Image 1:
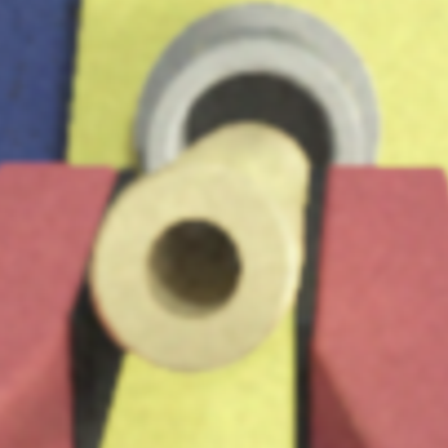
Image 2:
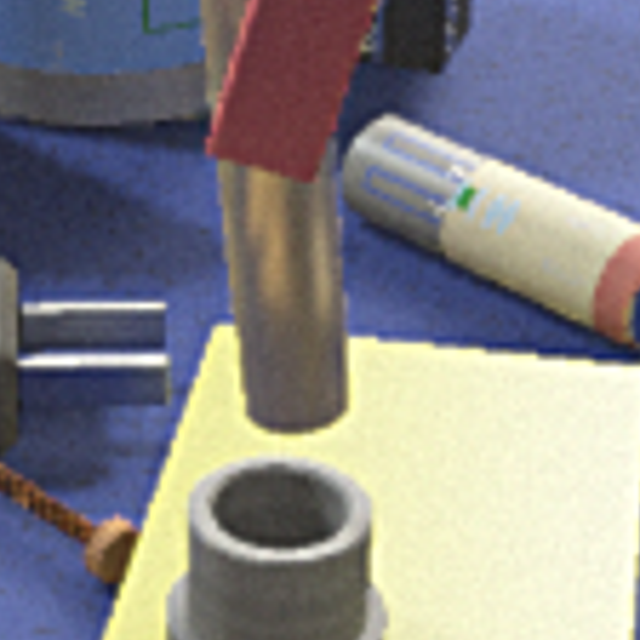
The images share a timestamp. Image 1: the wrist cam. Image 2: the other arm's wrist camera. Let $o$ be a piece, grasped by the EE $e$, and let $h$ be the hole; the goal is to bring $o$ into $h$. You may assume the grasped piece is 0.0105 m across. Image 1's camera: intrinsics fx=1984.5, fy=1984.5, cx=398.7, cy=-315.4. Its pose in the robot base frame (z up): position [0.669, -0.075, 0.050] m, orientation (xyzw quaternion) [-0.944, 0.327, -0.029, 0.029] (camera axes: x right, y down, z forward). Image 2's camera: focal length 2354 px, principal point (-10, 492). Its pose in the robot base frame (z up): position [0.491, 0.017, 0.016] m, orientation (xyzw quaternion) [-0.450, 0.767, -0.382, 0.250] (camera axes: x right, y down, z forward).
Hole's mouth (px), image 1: (253, 150)
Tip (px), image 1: (245, 191)
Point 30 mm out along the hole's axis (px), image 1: (237, 219)
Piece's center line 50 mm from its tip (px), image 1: (203, 253)
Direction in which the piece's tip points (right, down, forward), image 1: [-0.03, 0.18, 0.98]
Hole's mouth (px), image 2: (280, 506)
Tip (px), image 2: (297, 405)
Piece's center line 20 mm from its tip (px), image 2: (281, 224)
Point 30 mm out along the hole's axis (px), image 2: (290, 242)
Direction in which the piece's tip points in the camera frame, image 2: [0.15, 0.81, 0.57]
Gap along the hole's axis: 12 mm
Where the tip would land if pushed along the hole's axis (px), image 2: (292, 507)
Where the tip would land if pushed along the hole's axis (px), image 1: (251, 165)
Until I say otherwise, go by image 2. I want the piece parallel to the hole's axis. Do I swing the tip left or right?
Left
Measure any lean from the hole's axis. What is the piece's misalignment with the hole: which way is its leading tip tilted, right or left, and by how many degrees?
Right, 6 degrees
